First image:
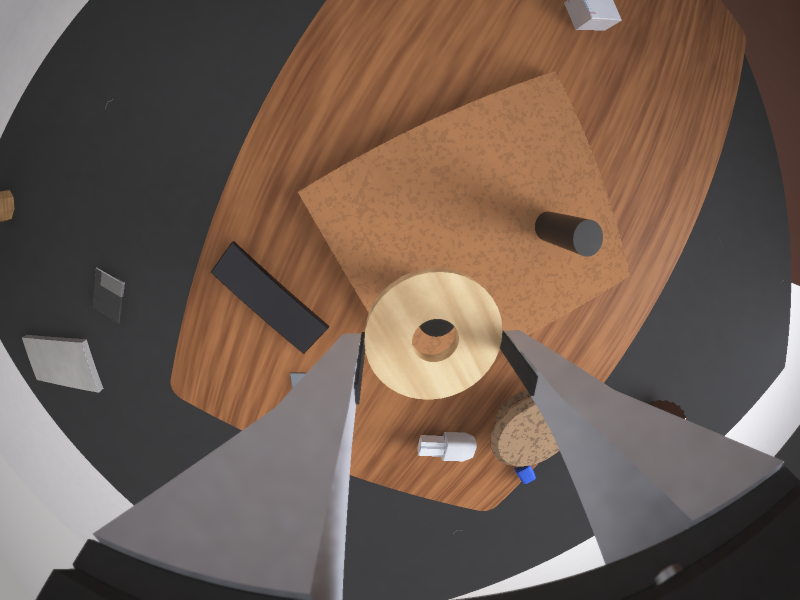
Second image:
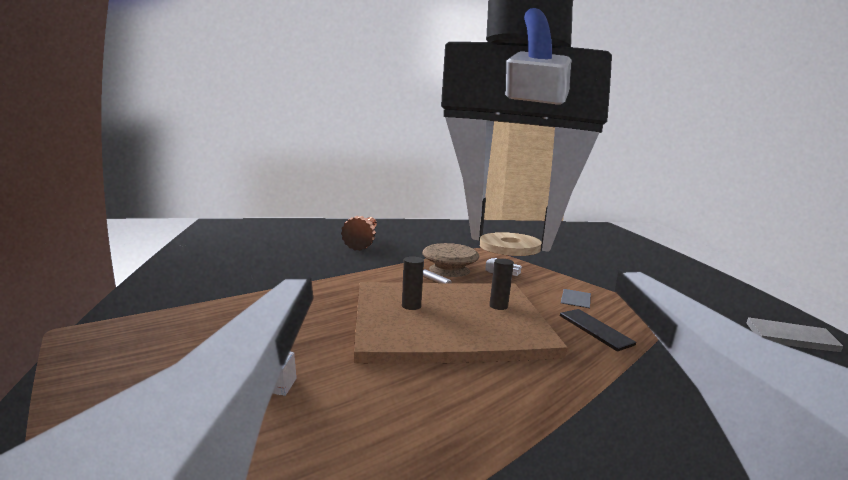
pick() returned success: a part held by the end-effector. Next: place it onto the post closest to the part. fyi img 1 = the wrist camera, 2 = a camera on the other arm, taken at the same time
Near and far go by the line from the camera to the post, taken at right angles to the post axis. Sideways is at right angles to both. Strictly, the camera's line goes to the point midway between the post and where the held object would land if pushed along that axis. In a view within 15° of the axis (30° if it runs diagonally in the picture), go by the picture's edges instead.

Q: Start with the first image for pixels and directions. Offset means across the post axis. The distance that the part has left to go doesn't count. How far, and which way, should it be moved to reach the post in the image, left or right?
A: 3.5 mm right
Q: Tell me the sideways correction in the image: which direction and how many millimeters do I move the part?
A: Right, 3.5 mm
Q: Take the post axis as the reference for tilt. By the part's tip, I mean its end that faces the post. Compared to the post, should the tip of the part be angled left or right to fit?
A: Right.
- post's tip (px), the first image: (437, 318)
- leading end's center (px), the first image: (432, 334)
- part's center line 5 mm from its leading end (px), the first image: (435, 340)
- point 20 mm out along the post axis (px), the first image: (446, 341)
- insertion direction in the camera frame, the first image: [-0.04, -0.32, 0.95]
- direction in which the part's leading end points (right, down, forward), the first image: [-0.07, -0.32, 0.95]
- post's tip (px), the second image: (504, 261)
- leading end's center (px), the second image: (510, 247)
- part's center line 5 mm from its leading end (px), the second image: (510, 240)
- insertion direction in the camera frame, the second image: [-0.06, 0.96, 0.26]
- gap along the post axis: 1.15 cm
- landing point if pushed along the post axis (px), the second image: (508, 261)
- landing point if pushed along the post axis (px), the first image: (428, 321)
